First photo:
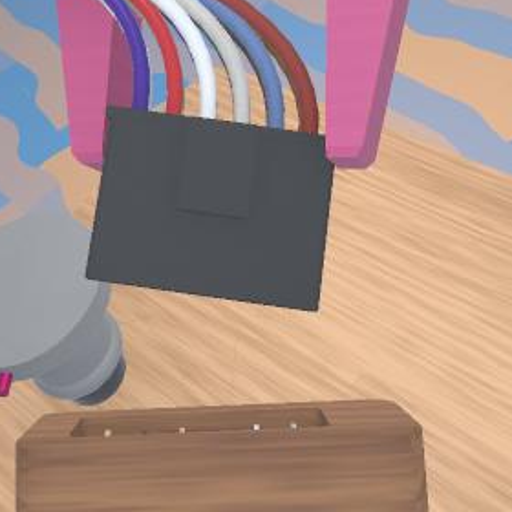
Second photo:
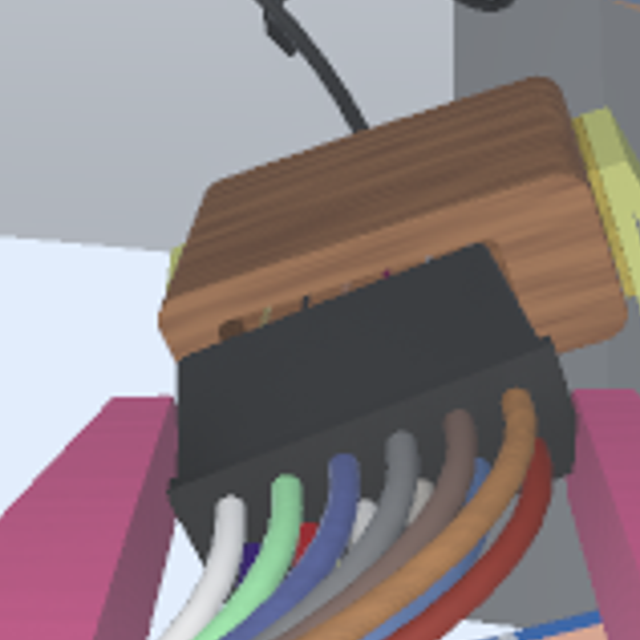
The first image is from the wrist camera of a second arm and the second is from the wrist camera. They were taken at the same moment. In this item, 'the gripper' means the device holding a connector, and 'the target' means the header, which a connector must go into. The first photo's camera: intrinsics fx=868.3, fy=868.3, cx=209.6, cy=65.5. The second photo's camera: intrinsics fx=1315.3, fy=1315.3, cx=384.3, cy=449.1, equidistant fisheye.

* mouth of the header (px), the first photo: (200,421)
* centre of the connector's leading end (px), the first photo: (201,293)
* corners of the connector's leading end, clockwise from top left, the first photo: (82,278), (95,275), (310,306), (319,313)
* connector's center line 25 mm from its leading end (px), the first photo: (221,148)
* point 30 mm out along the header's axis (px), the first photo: (193,229)
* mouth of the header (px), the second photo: (371,328)
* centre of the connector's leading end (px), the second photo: (348,350)
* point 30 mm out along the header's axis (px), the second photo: (361,454)
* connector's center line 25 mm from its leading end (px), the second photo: (377,458)
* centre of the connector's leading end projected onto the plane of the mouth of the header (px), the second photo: (356,277)
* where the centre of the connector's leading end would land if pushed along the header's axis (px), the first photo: (205,411)
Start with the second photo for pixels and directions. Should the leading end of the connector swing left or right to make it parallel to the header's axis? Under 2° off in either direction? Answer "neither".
right
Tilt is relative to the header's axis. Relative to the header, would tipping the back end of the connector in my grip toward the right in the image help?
No
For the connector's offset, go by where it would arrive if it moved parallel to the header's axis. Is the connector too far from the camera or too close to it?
Too close to the camera, by 7.4 mm.
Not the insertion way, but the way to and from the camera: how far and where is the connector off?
7.4 mm too close to the camera
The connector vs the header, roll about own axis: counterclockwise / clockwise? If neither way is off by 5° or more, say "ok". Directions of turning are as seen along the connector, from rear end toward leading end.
ok
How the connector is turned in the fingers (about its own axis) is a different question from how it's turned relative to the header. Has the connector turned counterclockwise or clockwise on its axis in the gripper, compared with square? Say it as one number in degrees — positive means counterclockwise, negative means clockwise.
19.1
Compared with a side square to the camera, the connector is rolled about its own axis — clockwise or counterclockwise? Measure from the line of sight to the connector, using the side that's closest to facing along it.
counterclockwise
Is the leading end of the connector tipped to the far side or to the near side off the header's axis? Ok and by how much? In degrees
far side, 4.2°
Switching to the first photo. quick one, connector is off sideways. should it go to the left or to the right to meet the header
to the left
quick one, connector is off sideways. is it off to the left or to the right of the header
to the right
